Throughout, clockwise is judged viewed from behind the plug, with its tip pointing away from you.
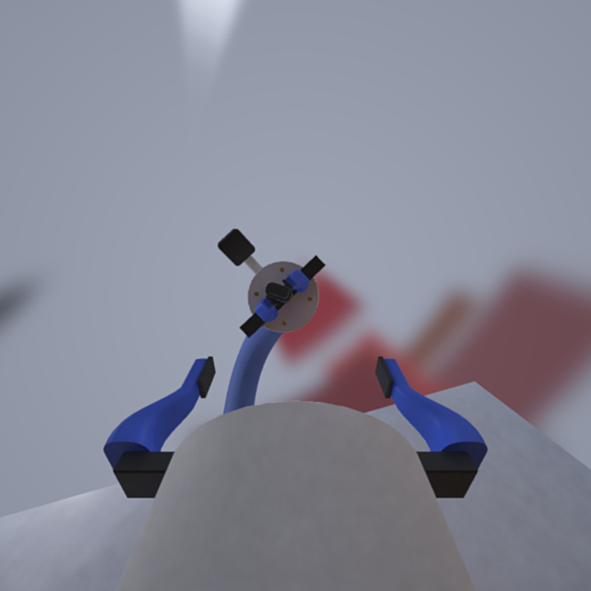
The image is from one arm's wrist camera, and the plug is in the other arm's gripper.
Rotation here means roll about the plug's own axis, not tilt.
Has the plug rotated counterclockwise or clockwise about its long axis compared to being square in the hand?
Clockwise
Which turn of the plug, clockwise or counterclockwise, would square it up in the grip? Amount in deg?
Counterclockwise, 27°
